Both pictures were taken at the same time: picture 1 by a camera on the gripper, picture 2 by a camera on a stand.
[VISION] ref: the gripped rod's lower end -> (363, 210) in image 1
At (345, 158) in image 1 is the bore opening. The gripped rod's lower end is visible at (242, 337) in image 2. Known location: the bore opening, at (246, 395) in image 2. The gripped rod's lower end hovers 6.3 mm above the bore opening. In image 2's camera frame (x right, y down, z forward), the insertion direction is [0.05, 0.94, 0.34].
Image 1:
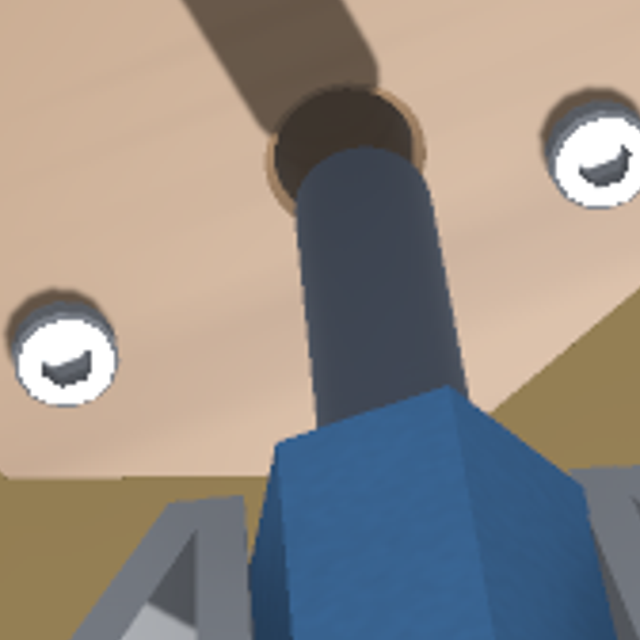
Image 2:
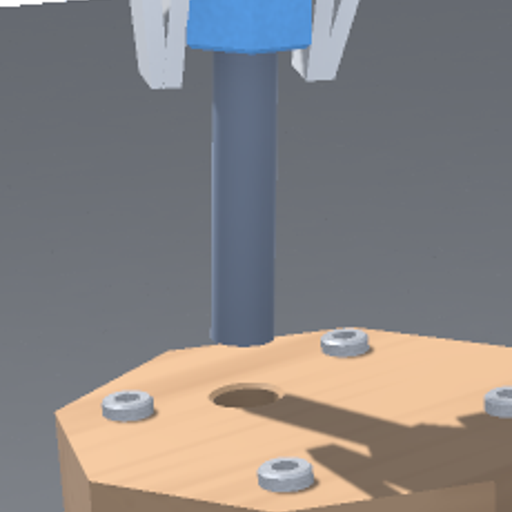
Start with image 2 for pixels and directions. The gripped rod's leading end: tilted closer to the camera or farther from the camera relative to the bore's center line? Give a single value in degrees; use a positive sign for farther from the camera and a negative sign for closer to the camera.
-1

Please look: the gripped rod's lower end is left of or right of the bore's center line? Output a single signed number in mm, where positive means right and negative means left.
0
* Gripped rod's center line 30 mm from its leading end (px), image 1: (410, 529)
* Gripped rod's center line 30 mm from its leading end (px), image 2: (245, 47)
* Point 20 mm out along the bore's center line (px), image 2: (233, 208)
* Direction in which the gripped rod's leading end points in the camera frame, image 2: [-0.03, 0.95, 0.31]
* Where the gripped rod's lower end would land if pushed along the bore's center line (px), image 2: (246, 395)
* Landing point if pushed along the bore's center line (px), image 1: (345, 156)

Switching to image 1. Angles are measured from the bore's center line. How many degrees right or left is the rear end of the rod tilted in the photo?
4° left.

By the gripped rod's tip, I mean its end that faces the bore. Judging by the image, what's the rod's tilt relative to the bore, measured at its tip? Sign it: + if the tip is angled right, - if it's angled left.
4°
